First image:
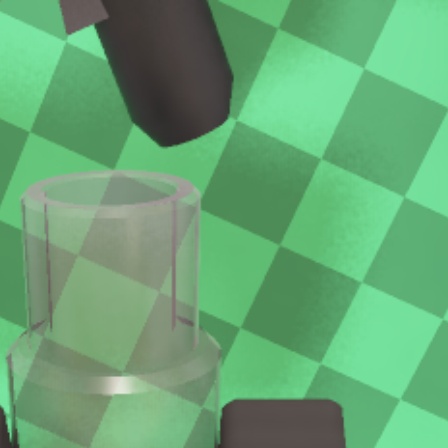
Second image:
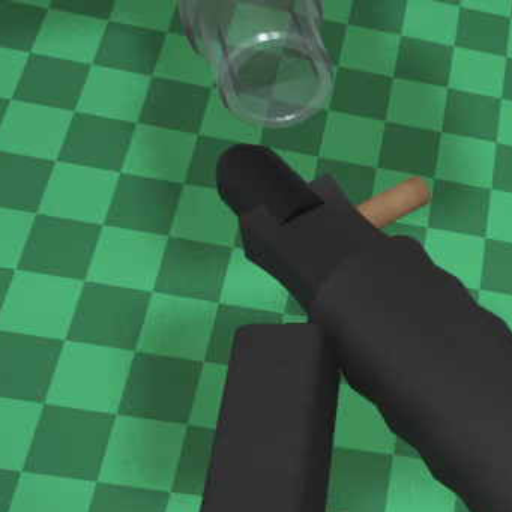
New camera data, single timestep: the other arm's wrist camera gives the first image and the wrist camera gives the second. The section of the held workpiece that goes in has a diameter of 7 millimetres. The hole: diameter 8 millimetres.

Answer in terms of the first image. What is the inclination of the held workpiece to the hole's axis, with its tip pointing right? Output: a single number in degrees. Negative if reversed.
21
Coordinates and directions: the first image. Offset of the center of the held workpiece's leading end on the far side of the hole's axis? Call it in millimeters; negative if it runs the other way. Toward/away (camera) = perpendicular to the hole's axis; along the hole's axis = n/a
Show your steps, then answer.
The first image: tip at (193, 130), hole at (110, 188)
The second image: tip at (237, 164), hole at (278, 85)
Let g be the gap along the axis, d the offset away from the first image's camera, and s the offset to the right in the first image
s ≈ 5.2 mm
In the first image it looks 3.5 mm out along the axis: 0.97 g + 0.23 d - 0.01 s = 3.5
In the second image it looks 5.9 mm out along the axis: 0.63 g + 0.77 d - 0.14 s = 5.9
Solving: g = 2.0 mm, d = 7.0 mm
Answer: 7.0
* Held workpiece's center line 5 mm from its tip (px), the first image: (166, 55)
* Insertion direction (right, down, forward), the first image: [0.03, 0.89, 0.46]
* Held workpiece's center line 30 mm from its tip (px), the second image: (430, 358)
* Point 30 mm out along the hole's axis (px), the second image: (364, 331)
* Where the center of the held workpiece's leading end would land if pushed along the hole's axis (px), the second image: (233, 151)
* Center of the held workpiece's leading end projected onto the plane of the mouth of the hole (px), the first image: (193, 162)
